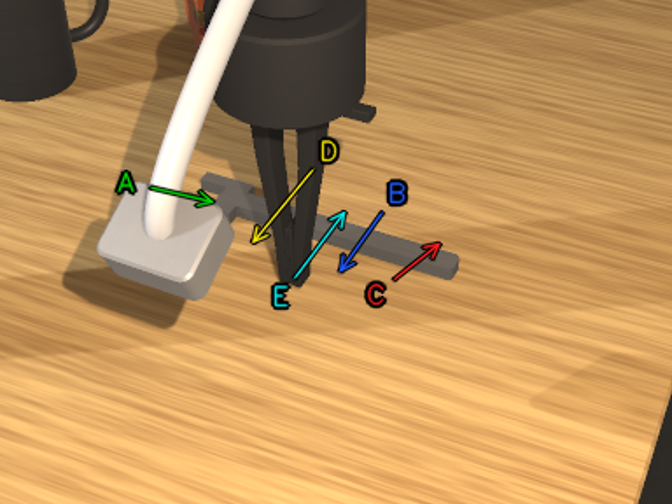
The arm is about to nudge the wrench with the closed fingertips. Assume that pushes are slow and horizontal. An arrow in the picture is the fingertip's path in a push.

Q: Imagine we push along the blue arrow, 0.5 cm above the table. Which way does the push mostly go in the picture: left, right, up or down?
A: down

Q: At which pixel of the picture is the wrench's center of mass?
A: [308, 224]

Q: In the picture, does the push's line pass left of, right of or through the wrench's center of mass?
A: Right of it

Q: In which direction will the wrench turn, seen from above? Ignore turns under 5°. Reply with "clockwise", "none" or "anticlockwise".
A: clockwise
